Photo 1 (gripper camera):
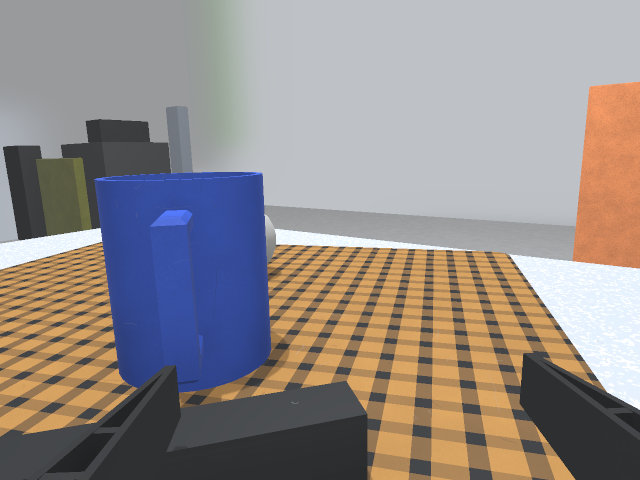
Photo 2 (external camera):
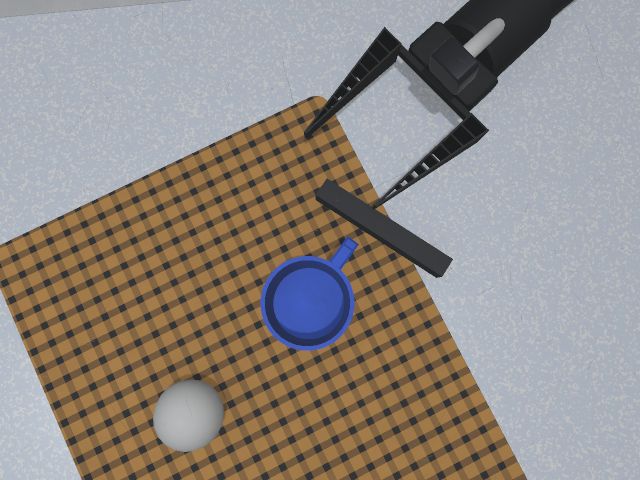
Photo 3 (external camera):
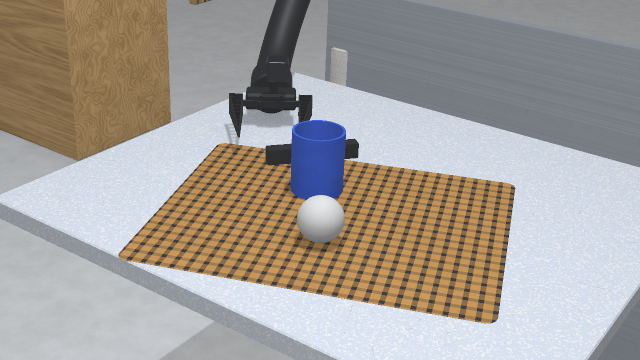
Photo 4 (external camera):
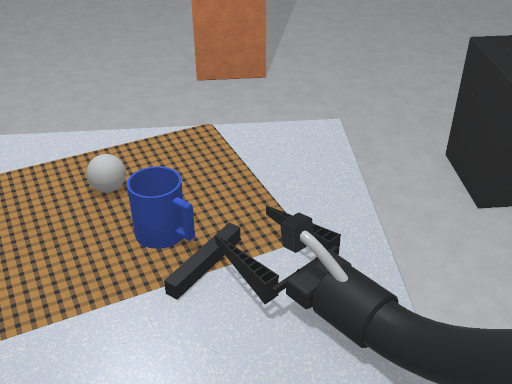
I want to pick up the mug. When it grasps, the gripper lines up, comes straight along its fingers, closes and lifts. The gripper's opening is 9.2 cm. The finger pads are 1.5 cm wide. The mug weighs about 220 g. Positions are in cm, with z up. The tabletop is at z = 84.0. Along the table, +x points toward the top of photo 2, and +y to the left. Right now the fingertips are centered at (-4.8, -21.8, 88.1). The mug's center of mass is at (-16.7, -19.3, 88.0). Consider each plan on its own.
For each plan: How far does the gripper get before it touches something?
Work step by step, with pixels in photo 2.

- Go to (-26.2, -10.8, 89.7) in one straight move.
Path of the gripper's tip: (339, 170) to (212, 408)
Height above the table: 4.1 cm to 5.7 cm
After 4.3 cm, a finger hits the mug at (355, 247).
Answer: About 4.3 cm

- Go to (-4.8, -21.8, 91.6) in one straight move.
Path of the gripper's tip: (339, 170) to (341, 160)
Height above the table: 4.1 cm to 7.6 cm
Nothing is in the way.
Answer: All the way

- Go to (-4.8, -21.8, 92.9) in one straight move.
Path of the gripper's tip: (339, 170) to (342, 156)
Height above the table: 4.1 cm to 8.9 cm
Nothing is in the way.
Answer: All the way

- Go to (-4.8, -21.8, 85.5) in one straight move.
Path of the gripper's tip: (339, 170) to (338, 177)
Height above the table: 4.1 cm to 1.5 cm
After 0.4 cm, the body of the gripper hits the table at (456, 71).
Answer: About 0.4 cm
